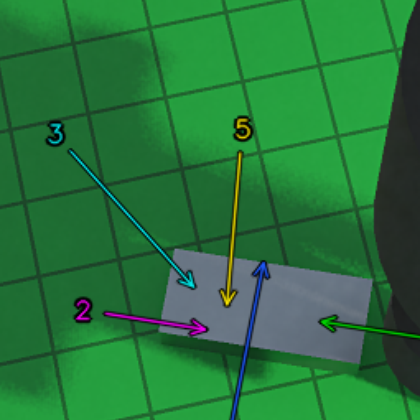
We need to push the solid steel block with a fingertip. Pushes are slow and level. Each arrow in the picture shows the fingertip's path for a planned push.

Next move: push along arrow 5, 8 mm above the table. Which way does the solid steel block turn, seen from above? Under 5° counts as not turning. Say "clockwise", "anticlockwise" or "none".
anticlockwise
